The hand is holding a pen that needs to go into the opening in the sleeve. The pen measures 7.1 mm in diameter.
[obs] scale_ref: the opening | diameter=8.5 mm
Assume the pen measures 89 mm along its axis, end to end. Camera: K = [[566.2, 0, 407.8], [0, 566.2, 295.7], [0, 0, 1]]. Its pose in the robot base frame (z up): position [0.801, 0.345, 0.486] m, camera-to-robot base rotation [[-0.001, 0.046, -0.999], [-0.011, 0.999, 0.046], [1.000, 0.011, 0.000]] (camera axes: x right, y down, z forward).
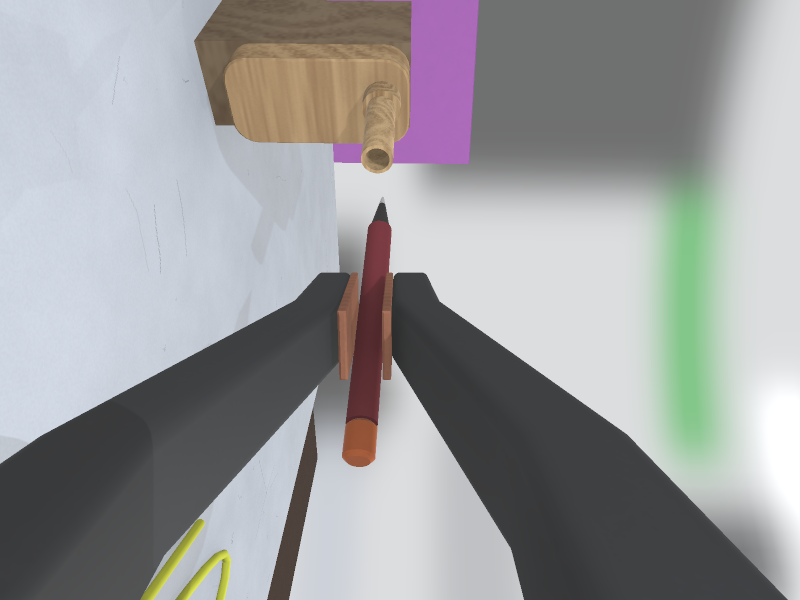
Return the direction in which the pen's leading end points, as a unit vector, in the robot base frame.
[-0.70, -0.71, 0.02]
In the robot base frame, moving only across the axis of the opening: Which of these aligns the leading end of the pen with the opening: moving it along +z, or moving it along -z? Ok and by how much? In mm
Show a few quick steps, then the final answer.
Move right ≈ -2.8 mm, along [-0.06, 0.07, 1.00]
Move to the far side ≈ -1.0 mm, along [-0.68, 0.73, -0.09]
z: -2.8 × 1.0 + -1.0 × -0.09 = -2.7 mm
Final answer: 2.7 mm -z
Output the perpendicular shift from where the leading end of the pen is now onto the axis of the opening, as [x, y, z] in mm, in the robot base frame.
[0.9, -1.0, -2.7]
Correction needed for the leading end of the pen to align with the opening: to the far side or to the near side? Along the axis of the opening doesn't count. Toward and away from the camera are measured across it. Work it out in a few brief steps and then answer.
Leading end at (382, 197), opening at (377, 159)
Gap along the axis ≈ 19.9 mm
Pushed straight in, it lands at (385, 163)
Its miss has a component of 2.7 px to the far side
Scale that way ≈ 2.57 px/mm
Offset = 2.7 / 2.57 = 1.1 mm
Final answer: Near side
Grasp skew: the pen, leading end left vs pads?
No
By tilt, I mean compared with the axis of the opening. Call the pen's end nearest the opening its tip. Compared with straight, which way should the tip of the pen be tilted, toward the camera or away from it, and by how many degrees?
Away from the camera, 3°
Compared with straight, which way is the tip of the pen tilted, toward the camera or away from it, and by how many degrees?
Toward the camera, 3°
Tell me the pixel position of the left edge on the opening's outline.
(364, 158)
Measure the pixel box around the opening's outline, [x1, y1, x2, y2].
[364, 148, 389, 170]
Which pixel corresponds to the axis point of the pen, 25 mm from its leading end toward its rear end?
(377, 252)
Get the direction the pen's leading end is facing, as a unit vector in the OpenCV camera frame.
[0.03, -0.74, 0.67]
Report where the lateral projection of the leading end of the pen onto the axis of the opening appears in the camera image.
(374, 194)
